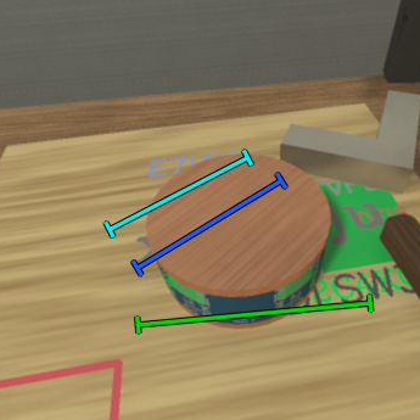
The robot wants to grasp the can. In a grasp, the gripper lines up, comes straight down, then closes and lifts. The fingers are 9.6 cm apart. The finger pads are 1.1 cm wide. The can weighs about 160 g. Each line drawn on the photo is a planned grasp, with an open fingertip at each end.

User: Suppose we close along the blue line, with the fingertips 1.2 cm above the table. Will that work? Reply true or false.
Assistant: true
